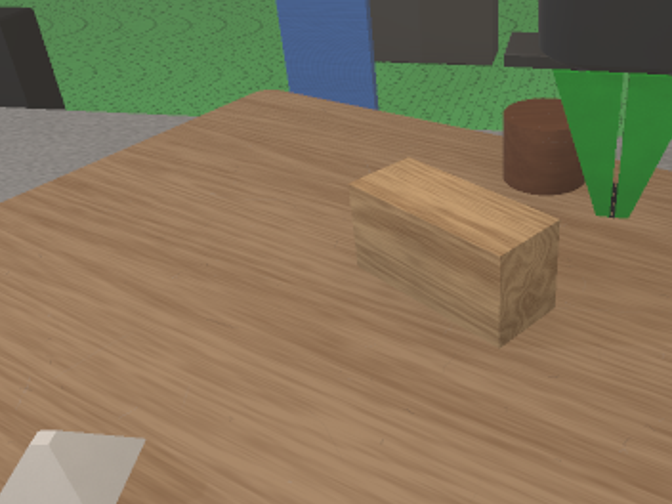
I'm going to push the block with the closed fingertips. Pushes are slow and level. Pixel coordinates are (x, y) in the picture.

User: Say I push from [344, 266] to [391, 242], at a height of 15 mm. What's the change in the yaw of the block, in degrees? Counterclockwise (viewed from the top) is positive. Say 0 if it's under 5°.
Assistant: -18
